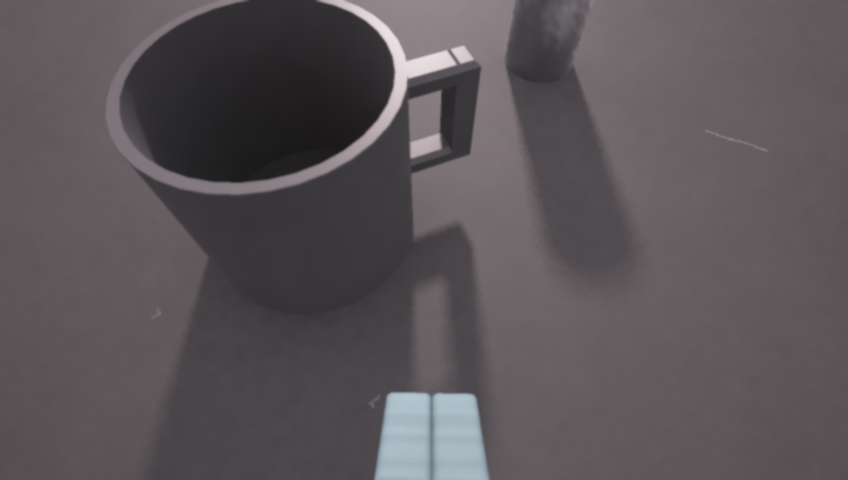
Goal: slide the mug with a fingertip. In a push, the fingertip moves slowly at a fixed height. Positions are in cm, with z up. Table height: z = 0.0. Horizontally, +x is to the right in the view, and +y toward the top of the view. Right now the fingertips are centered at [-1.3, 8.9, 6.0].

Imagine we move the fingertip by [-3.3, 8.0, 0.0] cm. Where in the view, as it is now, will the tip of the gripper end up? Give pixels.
[320, 159]

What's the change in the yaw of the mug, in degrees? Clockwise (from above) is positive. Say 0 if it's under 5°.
0
